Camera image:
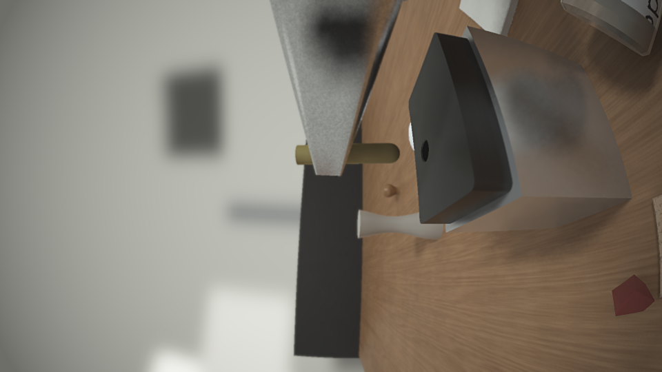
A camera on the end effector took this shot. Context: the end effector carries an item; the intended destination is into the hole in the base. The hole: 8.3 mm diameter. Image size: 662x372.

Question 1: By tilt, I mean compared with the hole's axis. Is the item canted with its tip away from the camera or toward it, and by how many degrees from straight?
Tip toward the camera, 5°

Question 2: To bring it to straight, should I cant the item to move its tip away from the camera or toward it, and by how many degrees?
Tip away from the camera, 5°

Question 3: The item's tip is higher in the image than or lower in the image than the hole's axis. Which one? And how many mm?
lower, 1.4 mm

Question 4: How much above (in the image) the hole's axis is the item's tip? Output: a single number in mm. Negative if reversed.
-1.4

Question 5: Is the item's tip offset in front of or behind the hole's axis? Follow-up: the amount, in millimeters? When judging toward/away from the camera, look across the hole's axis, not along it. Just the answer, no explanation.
in front, 2.1 mm

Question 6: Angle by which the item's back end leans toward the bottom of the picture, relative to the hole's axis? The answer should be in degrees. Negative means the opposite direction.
3

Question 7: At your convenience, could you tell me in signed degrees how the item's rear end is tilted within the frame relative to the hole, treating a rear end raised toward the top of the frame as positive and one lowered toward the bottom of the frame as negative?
-3°
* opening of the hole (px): (424, 150)
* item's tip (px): (399, 153)
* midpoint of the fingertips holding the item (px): (328, 169)
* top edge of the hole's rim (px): (425, 140)
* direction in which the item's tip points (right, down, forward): [0.99, -0.01, -0.13]
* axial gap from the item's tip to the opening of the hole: 10.6 mm
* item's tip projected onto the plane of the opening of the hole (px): (426, 154)
